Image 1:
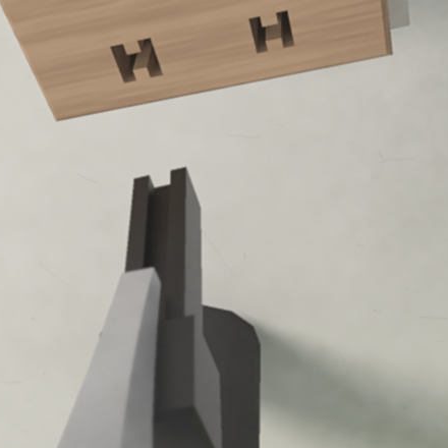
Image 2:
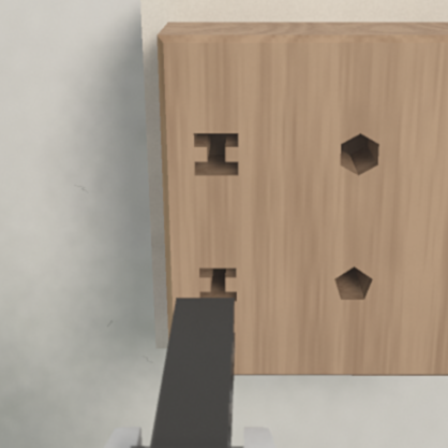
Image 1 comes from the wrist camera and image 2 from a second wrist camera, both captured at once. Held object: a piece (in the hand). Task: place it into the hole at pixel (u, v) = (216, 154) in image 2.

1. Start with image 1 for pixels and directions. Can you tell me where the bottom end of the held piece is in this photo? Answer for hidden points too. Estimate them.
(168, 192)
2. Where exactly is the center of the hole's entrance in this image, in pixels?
(136, 61)
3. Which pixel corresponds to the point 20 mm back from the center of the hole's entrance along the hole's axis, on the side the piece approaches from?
(126, 102)
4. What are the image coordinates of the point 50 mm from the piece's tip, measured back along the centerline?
(159, 398)
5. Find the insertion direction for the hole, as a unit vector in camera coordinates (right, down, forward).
[0.06, -0.68, 0.73]
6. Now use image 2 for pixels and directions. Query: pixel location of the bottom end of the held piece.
(206, 321)
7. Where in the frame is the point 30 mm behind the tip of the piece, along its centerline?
(194, 431)
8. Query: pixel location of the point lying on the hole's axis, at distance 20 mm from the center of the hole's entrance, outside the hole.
(212, 179)
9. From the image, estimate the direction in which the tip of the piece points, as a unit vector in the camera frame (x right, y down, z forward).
[0.01, -0.40, 0.92]
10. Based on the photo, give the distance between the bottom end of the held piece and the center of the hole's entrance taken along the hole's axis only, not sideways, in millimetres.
59.3 mm
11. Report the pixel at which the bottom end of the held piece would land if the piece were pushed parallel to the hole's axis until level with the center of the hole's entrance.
(218, 210)
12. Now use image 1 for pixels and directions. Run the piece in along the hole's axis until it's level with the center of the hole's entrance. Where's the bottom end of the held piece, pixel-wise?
(191, 47)
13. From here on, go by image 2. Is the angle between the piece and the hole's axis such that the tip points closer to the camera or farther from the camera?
Closer
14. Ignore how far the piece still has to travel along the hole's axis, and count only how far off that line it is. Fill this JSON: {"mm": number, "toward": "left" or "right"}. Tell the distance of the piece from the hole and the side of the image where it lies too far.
{"mm": 2.5, "toward": "right"}
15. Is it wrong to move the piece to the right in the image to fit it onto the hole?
Yes
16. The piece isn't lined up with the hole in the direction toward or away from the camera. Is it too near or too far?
Too far
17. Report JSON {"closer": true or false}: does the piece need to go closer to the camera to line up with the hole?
{"closer": true}
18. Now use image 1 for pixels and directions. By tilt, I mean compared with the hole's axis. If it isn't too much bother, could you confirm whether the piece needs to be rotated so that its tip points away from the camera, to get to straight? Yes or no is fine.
No
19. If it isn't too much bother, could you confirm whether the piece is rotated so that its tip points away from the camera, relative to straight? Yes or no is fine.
Yes
